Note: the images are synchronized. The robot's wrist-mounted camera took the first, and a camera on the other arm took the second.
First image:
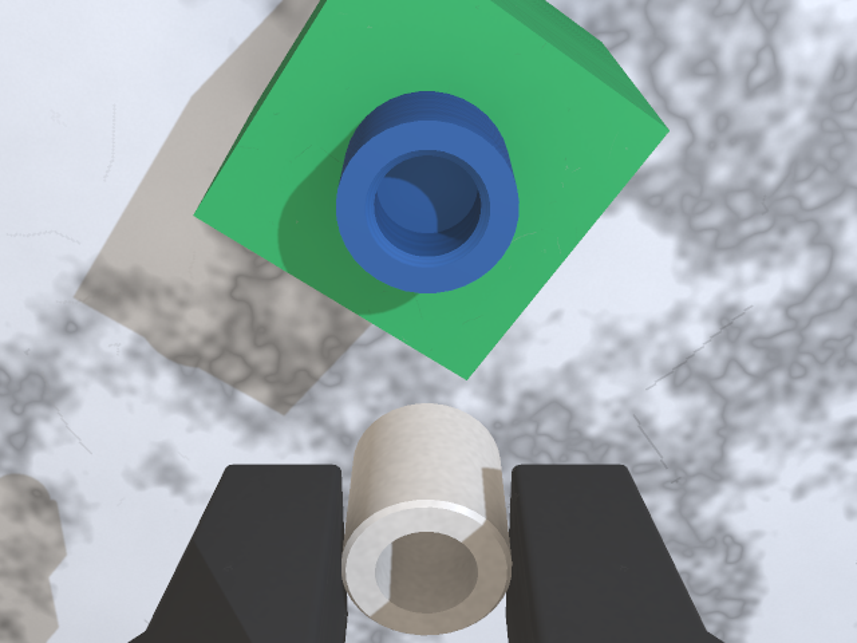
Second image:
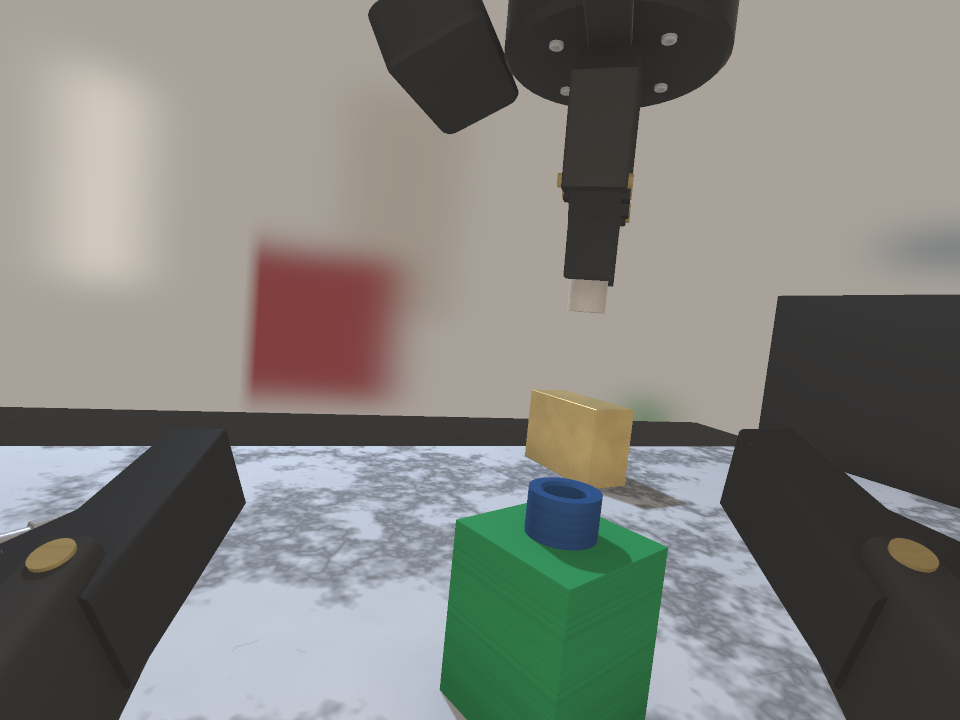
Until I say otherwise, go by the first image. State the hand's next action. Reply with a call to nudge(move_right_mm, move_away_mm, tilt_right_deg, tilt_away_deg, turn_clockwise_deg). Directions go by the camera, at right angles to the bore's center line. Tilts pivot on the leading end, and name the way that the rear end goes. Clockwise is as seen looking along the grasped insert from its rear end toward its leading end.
nudge(0.4, 0.0, 0, 1, 0)

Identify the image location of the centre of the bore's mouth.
(427, 210)

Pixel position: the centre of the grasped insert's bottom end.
(426, 467)

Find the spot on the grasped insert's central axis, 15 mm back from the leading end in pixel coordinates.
(426, 568)

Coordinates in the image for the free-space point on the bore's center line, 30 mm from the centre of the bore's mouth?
(428, 290)

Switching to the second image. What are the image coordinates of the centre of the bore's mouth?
(565, 489)

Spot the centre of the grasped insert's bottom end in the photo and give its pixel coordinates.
(585, 311)

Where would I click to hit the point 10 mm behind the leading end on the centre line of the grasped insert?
(588, 285)

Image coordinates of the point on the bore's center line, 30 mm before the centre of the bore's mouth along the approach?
(574, 415)

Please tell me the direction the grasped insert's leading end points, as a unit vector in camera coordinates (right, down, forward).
[-0.08, 0.99, 0.09]

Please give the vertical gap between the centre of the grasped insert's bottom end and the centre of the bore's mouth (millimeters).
70.6 mm

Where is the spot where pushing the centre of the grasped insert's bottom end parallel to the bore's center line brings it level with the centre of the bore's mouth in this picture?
(565, 489)

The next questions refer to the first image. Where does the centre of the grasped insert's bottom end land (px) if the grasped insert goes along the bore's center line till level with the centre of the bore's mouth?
(424, 210)

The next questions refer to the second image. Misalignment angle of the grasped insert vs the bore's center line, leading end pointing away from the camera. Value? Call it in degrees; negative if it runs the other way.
0
